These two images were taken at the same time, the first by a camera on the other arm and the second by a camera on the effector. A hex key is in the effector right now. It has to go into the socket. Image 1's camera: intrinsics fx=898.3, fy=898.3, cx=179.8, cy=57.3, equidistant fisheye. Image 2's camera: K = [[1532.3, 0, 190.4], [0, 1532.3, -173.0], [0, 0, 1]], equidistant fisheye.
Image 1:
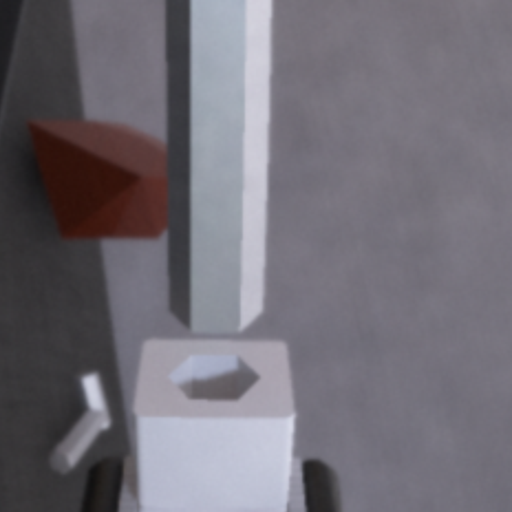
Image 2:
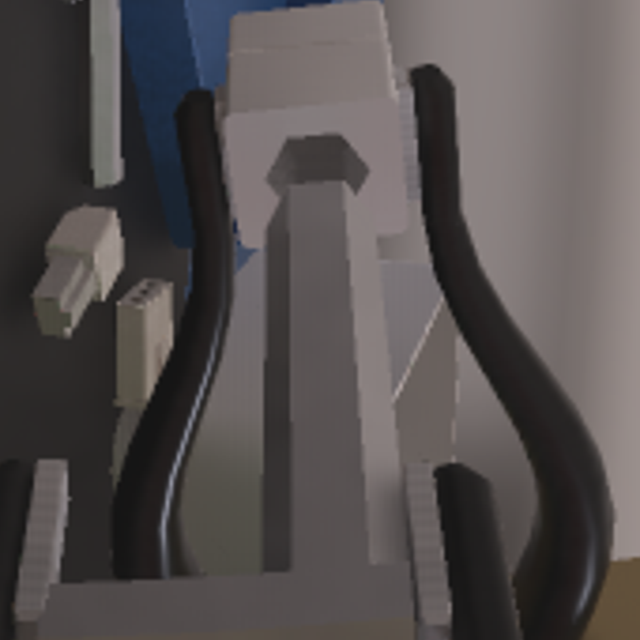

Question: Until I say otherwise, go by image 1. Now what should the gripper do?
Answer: It's lined up and straight, so push it straight in.
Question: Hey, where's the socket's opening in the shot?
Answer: (214, 376)
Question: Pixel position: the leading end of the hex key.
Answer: (215, 315)
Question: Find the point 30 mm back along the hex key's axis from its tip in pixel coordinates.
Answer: (218, 37)
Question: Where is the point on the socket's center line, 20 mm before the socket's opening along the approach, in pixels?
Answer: (216, 212)
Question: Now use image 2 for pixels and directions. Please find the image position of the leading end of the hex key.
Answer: (320, 218)
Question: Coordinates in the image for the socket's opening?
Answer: (317, 175)
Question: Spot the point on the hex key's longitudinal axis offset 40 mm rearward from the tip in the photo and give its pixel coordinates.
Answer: (332, 516)
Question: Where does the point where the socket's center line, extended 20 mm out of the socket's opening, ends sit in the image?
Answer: (323, 293)
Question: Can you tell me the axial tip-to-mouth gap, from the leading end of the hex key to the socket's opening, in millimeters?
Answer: 7.9 mm
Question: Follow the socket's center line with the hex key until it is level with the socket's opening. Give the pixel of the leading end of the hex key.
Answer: (317, 175)
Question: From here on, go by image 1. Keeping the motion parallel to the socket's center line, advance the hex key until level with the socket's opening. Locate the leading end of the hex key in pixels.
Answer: (214, 376)
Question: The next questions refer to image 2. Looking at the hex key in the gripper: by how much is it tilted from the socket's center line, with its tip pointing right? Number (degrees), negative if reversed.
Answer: 0
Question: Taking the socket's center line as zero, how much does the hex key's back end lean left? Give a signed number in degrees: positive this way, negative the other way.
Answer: 0
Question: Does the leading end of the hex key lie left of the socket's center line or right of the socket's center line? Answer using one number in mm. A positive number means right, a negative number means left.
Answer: 0.0
